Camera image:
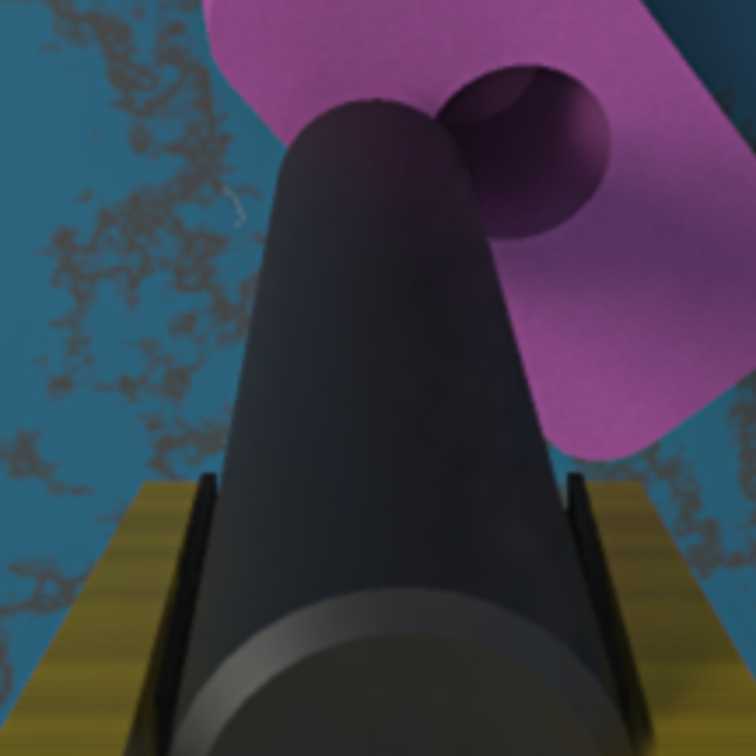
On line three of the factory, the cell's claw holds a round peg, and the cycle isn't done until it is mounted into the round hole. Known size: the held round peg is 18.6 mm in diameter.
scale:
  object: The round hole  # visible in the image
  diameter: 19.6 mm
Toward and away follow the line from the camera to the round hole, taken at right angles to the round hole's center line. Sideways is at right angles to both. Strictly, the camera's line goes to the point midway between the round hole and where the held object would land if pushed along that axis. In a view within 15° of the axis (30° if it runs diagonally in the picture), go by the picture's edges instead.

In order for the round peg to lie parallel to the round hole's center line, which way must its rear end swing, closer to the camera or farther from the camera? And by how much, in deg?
Farther, 16 degrees
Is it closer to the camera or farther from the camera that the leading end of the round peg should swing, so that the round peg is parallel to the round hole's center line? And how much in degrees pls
Closer, 16 degrees
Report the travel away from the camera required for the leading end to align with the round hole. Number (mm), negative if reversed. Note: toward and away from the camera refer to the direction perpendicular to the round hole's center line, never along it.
5.8
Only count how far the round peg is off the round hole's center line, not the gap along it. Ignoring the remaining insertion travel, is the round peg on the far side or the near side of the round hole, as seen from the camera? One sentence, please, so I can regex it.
It is on the near side.
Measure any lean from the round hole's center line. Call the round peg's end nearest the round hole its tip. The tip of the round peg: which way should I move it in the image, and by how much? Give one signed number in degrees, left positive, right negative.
3°
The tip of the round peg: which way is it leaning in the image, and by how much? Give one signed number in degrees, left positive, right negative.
-3°
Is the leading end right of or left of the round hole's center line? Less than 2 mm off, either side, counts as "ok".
Left
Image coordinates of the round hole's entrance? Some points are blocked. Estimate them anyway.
(517, 154)
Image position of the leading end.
(373, 191)
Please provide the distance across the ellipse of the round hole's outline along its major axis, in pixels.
194 px
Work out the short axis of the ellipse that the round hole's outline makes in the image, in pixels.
169 px
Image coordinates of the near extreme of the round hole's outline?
(484, 73)
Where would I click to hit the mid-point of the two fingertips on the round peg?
(392, 525)
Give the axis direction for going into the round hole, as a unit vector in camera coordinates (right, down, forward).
[-0.17, -0.33, 0.93]
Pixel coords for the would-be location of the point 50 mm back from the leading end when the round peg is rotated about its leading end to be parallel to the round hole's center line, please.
(490, 542)
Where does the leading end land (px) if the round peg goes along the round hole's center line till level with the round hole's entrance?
(364, 164)
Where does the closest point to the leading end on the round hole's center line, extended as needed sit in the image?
(531, 180)
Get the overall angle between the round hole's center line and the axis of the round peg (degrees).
16 degrees
